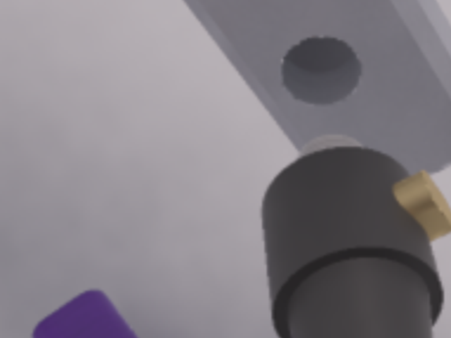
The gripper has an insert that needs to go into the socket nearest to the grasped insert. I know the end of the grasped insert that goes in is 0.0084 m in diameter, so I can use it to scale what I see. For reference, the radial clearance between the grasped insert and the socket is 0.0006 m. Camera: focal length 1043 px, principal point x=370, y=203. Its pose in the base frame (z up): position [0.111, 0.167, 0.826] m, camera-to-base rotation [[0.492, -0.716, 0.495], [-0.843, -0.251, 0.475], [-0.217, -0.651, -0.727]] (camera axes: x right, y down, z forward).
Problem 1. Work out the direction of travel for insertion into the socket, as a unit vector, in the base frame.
[0.80, 0.59, -0.14]
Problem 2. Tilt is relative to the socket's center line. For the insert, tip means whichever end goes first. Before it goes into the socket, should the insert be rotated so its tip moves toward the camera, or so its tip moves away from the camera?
It should be rotated so its tip moves away from the camera.
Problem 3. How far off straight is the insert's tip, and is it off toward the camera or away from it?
3°, toward the camera
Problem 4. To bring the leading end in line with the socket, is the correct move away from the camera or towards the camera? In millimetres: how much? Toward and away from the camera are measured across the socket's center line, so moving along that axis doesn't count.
4.5 mm towards
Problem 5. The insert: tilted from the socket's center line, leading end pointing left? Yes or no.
yes
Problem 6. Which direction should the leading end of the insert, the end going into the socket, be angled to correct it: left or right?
right
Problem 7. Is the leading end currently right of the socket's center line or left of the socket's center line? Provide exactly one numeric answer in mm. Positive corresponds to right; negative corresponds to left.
0.5
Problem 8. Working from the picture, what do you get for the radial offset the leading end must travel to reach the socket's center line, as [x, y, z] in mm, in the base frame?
[0.8, 0.0, 4.5]
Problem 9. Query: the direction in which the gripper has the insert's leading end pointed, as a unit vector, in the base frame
[0.77, 0.64, -0.07]
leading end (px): x=331, y=162
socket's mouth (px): x=321, y=72
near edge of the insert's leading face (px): x=329, y=134
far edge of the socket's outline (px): x=323, y=105
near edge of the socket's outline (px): x=318, y=37
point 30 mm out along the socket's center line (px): x=332, y=239
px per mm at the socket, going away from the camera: 7.2
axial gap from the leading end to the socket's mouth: 11.7 mm
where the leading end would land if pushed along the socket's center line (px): x=327, y=104
